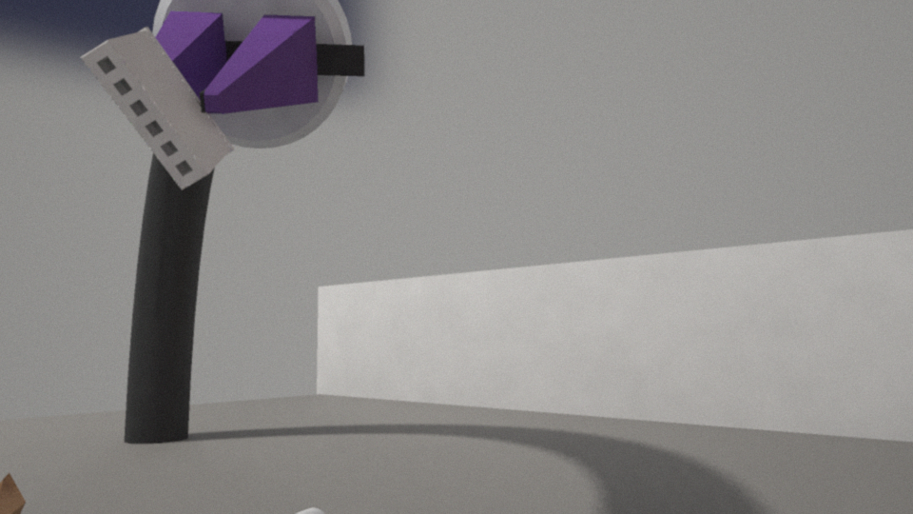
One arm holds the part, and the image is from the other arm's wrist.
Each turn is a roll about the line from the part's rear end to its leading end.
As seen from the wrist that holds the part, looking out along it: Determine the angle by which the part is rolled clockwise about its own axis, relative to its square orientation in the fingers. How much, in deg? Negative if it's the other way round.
31
